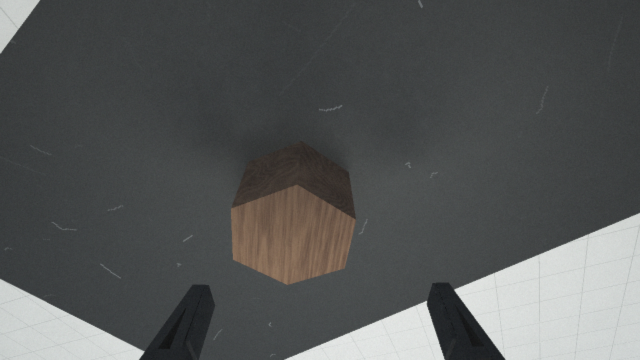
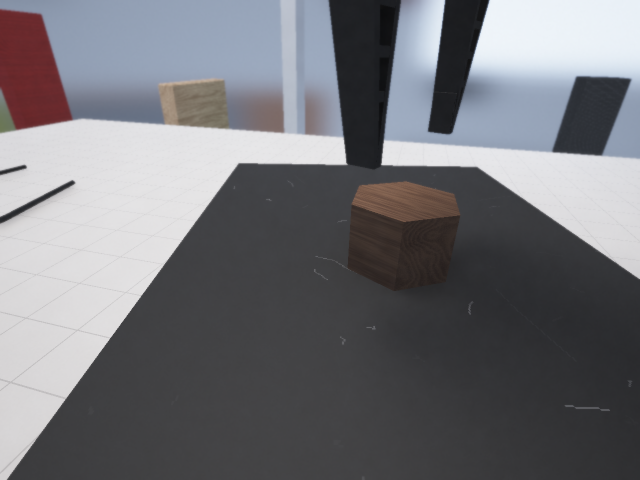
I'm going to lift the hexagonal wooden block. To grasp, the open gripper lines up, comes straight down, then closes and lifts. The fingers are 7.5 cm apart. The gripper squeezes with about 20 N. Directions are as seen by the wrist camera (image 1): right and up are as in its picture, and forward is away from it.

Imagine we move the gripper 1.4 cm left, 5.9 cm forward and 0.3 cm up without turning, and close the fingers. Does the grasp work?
No.
